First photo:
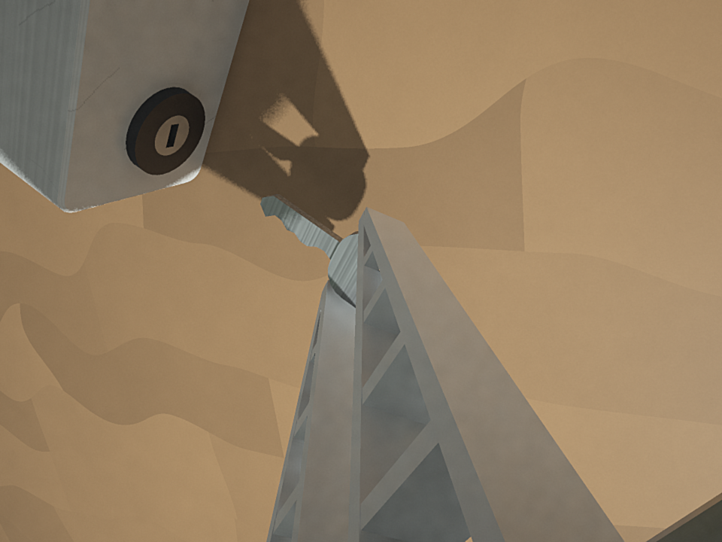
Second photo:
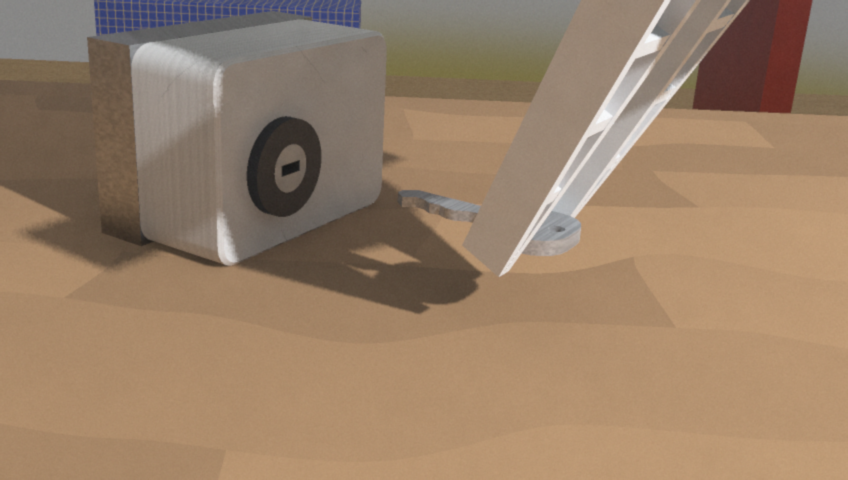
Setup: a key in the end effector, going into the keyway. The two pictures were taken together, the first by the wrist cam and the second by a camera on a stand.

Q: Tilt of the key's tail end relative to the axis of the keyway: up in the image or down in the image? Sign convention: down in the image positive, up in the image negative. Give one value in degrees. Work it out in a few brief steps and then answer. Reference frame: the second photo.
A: Tip at (400,195)
30 mm back along its center line: (504,223)
If it were straight, that would be at (505,222)
The difference has a component of 0.4 px down in the image
At about 4.21 px/mm, that's 0.4 / 4.21 = 0.1 mm
Its tail end leans asin(0.1 / 30) = 0° that way
Answer: 0
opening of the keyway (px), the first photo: (172,135)
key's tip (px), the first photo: (264,199)
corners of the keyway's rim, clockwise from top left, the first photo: (171,124), (179,123), (173,146), (165,147)
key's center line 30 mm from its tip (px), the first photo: (347,258)
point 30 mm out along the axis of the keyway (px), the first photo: (249,189)
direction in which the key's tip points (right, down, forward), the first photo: [-0.81, -0.57, 0.17]
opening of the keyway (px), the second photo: (290,168)
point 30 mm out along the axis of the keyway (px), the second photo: (382,191)
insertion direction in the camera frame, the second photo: [-0.84, -0.23, 0.48]
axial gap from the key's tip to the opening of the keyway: 35.6 mm
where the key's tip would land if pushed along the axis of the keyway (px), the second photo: (290,167)
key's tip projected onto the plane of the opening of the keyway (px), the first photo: (172,135)
